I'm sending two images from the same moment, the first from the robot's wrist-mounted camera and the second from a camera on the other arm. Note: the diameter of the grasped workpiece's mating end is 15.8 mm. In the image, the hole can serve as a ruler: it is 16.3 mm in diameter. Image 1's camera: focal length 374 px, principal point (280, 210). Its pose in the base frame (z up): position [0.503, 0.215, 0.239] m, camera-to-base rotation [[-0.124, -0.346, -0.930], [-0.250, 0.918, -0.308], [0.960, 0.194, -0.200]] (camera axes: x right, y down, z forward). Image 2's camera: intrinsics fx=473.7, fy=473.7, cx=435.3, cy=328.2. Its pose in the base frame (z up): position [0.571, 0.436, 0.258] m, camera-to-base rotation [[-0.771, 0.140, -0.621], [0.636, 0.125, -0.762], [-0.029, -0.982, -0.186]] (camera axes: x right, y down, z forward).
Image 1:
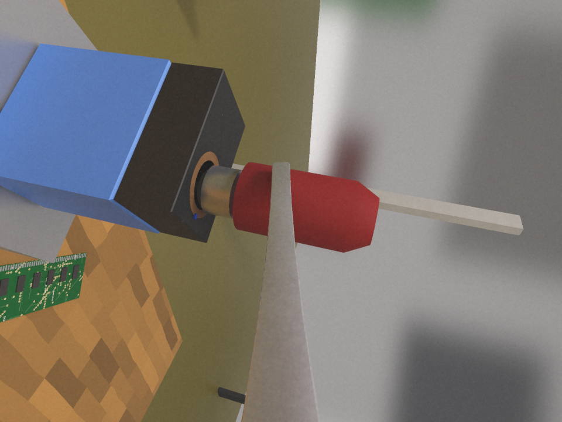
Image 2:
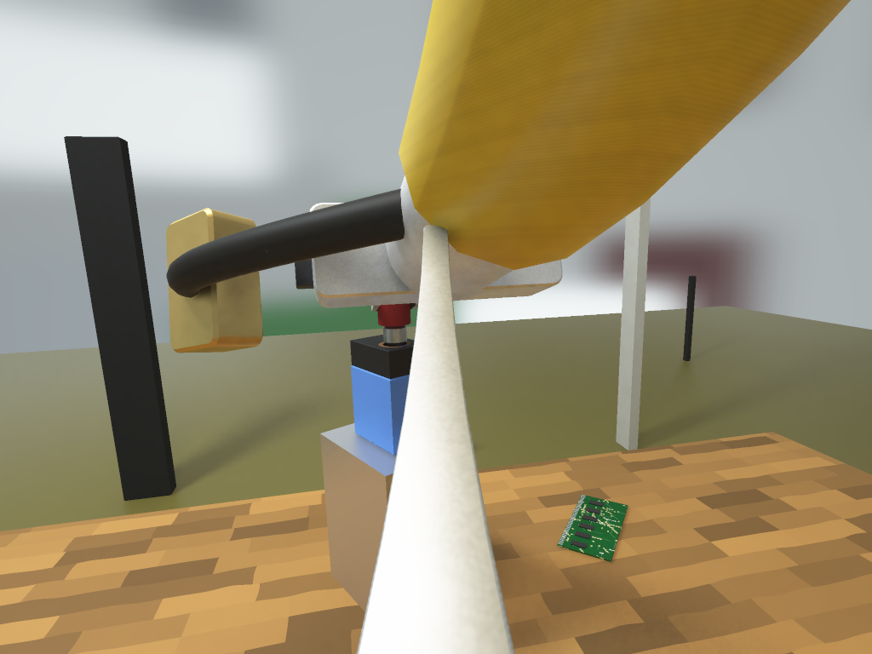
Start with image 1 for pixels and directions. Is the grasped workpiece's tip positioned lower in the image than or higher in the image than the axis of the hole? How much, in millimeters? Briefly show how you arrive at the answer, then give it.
Tip at (204, 188), hole at (205, 185)
Gap along the axis ≈ 0.2 mm
Pushed straight in, it lands at (204, 187)
Its miss has a component of 3.0 px toward the bottom of the picture
Scale that way ≈ 3.09 px/mm
Offset = 3.0 / 3.09 = 1.0 mm
Answer: lower, 1.0 mm
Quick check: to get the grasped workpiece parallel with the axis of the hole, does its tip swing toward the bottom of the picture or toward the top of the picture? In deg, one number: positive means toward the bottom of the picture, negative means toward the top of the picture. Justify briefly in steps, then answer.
Tip at (204, 188)
50 mm back along its center line: (359, 218)
If it were straight, that would be at (359, 218)
The difference has a component of 0.0 px toward the bottom of the picture
At about 3.37 px/mm, that's 0.0 / 3.37 = 0.0 mm
Its back end leans asin(0.0 / 50) = 0° that way
Answer: 0
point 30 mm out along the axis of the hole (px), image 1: (294, 202)
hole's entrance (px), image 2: (394, 343)
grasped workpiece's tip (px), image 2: (395, 343)
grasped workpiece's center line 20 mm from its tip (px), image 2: (394, 314)
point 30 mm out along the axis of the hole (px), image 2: (392, 299)
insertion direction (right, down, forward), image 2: [0.03, 0.98, 0.19]
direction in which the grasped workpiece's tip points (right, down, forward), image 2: [0.03, 0.98, 0.19]
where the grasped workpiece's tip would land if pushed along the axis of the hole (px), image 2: (395, 344)
